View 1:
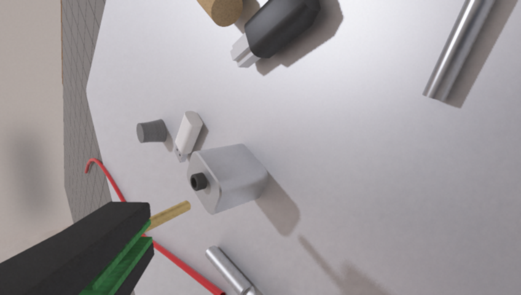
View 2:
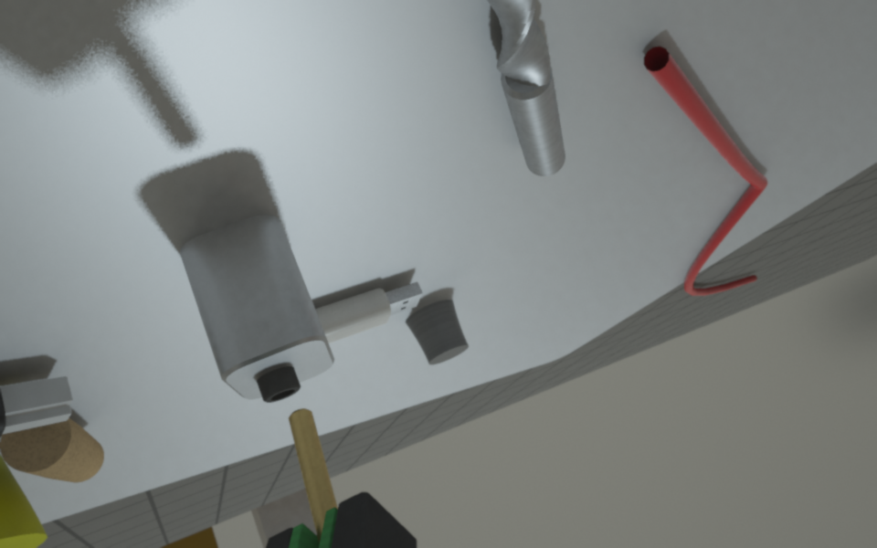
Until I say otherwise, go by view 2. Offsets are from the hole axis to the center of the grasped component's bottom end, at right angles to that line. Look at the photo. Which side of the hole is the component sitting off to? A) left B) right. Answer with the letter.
B

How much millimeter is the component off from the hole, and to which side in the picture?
2.0 mm to the right

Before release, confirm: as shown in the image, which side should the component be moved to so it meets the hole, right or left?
Left

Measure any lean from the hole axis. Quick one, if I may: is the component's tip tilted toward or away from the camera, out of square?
Away

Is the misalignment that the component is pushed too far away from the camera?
No

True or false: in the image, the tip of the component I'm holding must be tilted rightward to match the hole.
False
